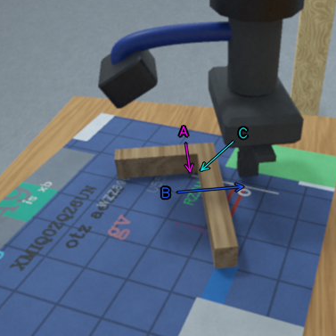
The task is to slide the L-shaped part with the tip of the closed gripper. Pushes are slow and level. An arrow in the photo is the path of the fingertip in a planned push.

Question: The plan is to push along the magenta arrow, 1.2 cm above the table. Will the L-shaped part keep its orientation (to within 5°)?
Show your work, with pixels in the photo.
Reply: The push goes from (185, 143) to (190, 171).
In the photo, it goes mostly down.
The center of mass is at (192, 183).
The push's line passes through the center of mass.
Pushing down, through the center of mass, slides it with almost no turn.
Answer: Yes.
